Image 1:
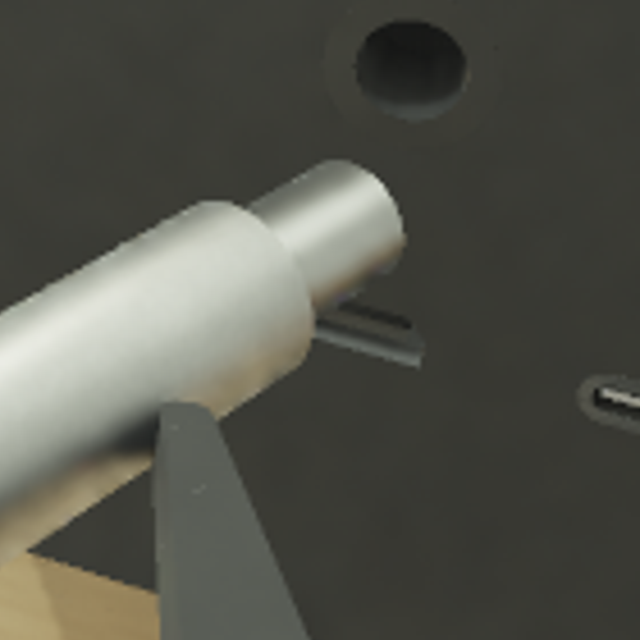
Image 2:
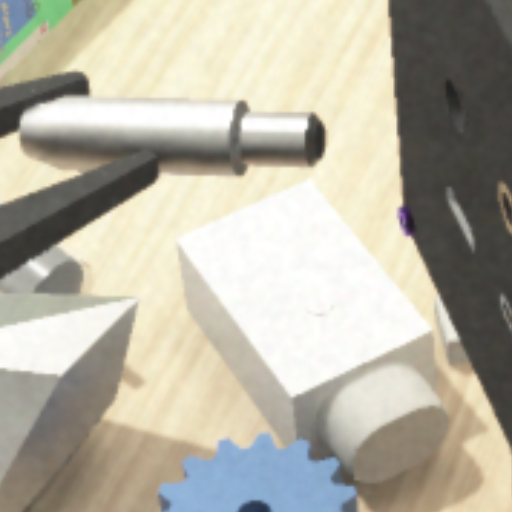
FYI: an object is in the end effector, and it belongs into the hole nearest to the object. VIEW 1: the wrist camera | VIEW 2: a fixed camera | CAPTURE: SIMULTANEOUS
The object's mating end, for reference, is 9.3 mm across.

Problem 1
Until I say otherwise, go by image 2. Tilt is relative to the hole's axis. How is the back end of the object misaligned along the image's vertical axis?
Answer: Tilted up

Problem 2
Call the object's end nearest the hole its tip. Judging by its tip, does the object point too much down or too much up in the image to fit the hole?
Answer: down

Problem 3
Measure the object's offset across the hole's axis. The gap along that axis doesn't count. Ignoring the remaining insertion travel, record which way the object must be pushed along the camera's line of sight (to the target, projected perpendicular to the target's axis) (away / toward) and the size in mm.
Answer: Toward, 1 mm

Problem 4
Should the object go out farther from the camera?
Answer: No

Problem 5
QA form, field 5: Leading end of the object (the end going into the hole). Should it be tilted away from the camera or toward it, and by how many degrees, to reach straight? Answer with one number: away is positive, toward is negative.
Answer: 27°
